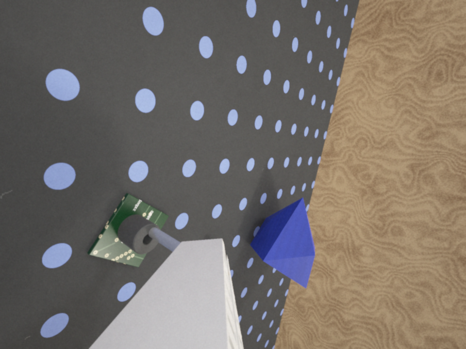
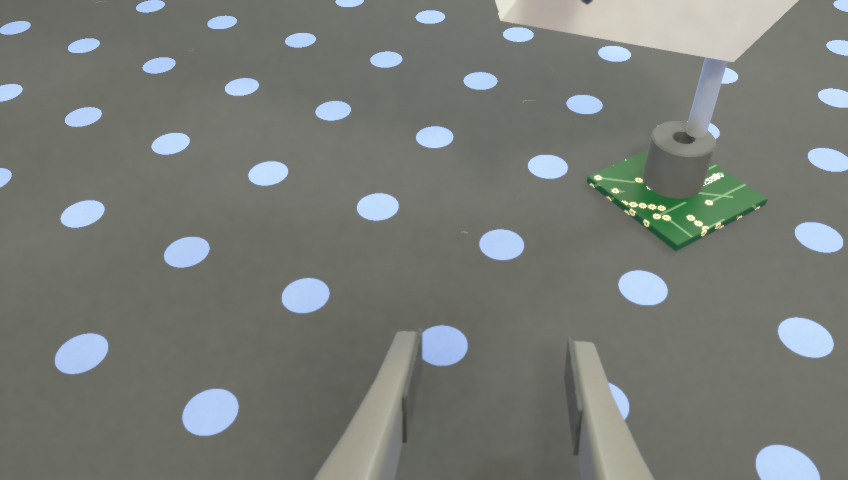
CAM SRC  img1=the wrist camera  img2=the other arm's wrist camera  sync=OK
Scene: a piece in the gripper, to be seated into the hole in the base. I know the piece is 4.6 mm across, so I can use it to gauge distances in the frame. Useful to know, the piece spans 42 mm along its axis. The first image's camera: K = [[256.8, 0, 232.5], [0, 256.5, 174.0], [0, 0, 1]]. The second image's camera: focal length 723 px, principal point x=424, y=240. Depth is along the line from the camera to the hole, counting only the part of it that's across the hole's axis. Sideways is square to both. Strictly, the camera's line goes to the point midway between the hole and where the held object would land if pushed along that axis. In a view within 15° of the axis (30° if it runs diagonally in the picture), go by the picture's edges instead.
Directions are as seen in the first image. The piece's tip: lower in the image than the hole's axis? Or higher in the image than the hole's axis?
Higher
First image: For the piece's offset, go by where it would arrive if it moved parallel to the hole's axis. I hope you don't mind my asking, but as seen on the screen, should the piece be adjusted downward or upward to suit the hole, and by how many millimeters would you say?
Downward, 3.6 mm
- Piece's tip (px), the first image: x=153, y=232
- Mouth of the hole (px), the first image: x=147, y=239
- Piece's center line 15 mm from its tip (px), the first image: x=175, y=246
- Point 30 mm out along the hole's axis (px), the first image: x=196, y=271
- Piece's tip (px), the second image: x=696, y=132
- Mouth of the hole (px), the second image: x=684, y=137
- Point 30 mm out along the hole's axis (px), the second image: x=717, y=12
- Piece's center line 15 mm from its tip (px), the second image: x=712, y=73
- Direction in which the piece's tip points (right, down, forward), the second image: [0.02, 0.73, 0.68]
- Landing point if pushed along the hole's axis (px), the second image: x=696, y=132
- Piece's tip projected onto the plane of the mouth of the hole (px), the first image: x=152, y=232
